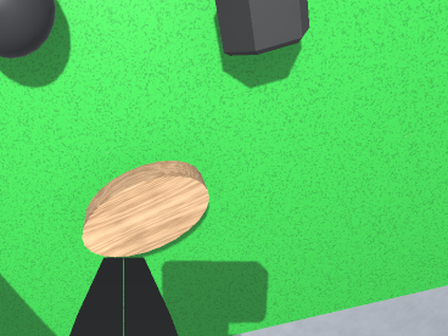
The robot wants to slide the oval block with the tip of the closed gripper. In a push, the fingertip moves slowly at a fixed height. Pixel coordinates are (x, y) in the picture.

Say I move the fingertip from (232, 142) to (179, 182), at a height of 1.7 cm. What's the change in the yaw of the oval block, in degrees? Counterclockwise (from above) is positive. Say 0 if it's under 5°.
0
